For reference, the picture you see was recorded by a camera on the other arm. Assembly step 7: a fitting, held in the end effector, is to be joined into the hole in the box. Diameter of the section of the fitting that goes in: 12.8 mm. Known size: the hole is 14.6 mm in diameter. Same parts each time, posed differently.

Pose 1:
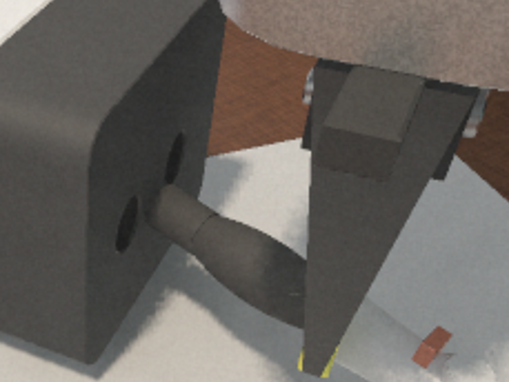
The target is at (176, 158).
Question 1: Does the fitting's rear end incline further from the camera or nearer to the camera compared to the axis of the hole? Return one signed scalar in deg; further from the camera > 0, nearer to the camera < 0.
-12.5
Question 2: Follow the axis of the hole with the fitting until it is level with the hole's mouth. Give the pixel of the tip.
(153, 202)
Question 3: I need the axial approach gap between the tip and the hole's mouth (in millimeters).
2.1

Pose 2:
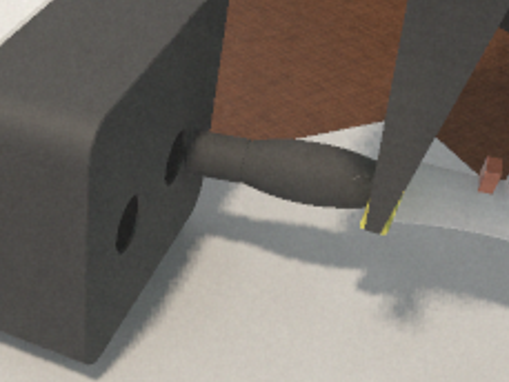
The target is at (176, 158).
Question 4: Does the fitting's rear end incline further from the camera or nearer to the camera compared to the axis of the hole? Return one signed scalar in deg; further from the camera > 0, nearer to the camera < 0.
+3.6
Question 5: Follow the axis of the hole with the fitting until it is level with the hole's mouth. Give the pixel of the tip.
(189, 151)
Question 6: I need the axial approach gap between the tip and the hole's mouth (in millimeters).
0.7

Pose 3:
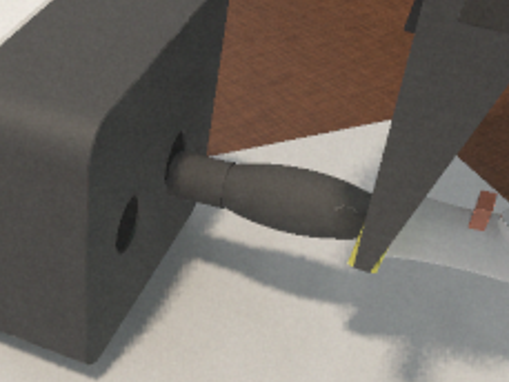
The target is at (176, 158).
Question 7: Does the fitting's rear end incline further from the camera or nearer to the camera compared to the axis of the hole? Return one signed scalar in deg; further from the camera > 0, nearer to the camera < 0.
-3.0
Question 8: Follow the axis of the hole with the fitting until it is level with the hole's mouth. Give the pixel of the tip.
(172, 173)
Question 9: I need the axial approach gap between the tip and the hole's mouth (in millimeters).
0.6

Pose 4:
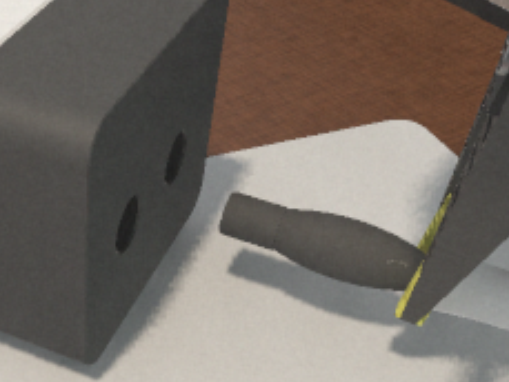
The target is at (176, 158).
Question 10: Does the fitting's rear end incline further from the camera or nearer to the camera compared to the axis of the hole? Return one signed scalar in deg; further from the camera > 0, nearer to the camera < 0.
+1.4
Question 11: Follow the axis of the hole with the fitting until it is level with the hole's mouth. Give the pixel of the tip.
(173, 196)
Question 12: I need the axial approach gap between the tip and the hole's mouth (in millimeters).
16.4

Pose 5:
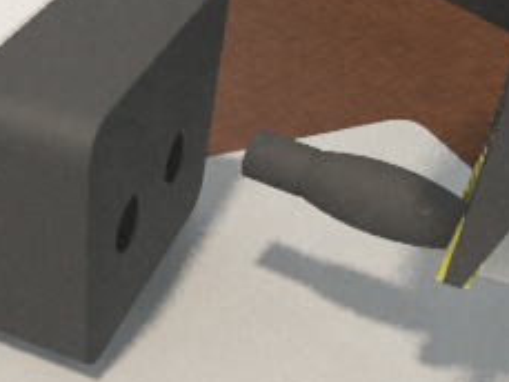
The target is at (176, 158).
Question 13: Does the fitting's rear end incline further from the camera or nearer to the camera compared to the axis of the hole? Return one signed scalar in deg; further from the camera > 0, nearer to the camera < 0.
-7.0
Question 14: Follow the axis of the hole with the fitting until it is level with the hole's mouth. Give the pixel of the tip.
(177, 132)
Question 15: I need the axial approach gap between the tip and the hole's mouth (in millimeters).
21.0

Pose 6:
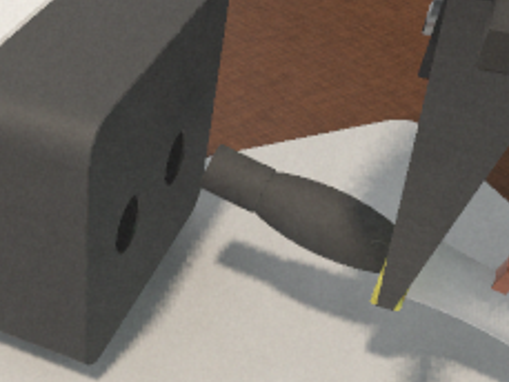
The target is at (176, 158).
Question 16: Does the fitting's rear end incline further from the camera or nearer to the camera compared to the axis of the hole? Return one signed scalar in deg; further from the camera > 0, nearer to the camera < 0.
+6.1
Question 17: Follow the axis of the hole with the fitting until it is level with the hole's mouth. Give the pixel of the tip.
(172, 155)
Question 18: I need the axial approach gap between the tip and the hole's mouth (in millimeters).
11.0

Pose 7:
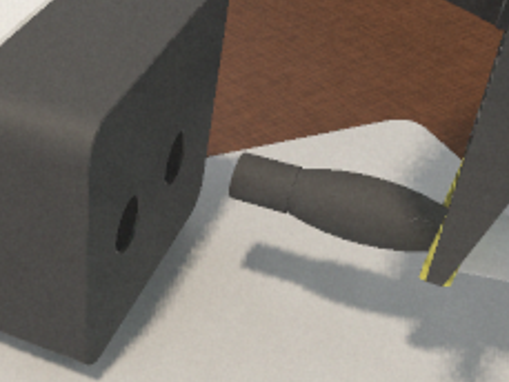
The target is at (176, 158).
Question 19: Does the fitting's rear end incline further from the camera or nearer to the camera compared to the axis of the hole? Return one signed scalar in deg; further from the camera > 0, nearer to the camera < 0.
0.0
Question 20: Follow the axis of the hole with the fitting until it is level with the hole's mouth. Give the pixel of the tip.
(176, 158)
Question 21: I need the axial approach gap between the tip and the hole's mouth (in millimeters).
17.7

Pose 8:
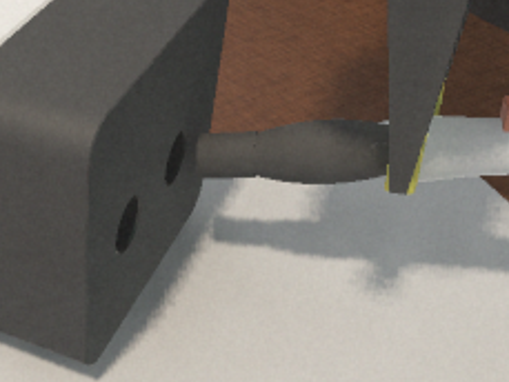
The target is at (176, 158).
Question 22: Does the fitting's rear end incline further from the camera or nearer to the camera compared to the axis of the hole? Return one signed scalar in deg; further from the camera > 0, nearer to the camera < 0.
+4.5
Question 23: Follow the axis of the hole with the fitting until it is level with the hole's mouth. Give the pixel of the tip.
(185, 152)
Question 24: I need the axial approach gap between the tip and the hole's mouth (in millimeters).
4.3
